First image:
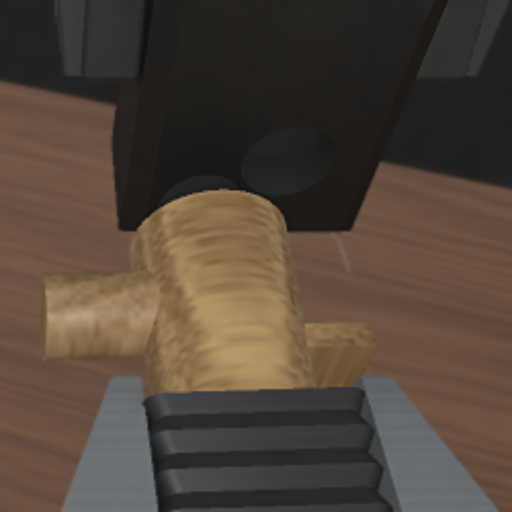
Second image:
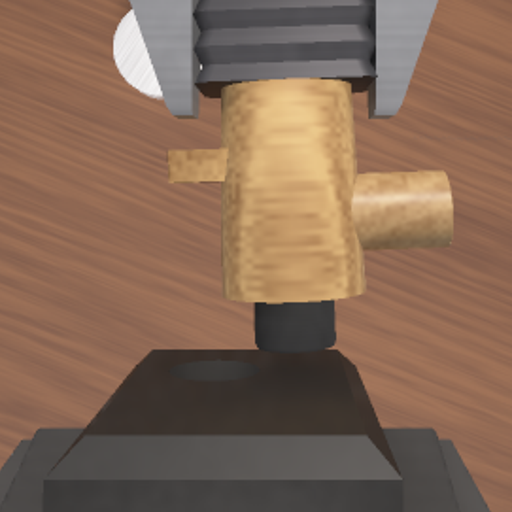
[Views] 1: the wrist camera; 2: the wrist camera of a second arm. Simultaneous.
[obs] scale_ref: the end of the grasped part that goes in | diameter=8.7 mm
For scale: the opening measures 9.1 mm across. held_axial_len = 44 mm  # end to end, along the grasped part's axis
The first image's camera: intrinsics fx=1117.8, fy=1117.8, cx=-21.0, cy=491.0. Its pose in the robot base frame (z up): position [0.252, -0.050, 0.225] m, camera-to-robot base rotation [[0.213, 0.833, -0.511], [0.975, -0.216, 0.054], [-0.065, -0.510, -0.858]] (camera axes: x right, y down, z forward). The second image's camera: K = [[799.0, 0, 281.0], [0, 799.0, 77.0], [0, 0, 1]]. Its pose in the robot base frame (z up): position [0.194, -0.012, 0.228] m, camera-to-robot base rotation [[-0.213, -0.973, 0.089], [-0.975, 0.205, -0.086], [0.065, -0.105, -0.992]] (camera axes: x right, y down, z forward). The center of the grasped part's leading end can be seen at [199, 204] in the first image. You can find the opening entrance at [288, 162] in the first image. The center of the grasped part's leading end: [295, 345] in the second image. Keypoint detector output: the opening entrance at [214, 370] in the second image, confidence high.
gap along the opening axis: 2 mm
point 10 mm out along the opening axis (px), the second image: [215, 268]

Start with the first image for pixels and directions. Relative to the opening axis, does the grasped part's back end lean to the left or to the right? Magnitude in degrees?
right, 2°

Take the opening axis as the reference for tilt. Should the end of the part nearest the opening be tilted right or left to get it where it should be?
right
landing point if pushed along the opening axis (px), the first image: [198, 192]
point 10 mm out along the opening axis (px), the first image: [302, 239]

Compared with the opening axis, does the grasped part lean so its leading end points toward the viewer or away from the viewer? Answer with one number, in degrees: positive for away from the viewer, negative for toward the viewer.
-1
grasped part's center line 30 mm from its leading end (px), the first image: [243, 458]

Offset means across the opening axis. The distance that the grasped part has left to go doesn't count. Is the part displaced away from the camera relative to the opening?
Yes

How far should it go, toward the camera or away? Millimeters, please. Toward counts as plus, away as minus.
+1 mm
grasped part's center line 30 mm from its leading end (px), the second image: [285, 66]
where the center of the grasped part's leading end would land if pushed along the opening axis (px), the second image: [295, 361]
